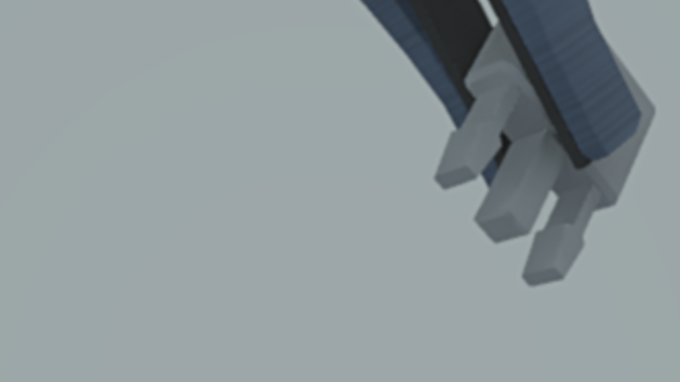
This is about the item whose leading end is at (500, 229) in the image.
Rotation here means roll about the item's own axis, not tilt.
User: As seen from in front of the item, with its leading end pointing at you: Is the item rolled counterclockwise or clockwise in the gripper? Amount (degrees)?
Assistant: clockwise, 4 degrees
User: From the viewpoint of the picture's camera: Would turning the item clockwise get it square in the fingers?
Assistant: no
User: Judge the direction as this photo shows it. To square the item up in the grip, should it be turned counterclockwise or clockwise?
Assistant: counterclockwise
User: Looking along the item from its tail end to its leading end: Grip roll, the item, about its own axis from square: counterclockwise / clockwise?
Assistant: counterclockwise
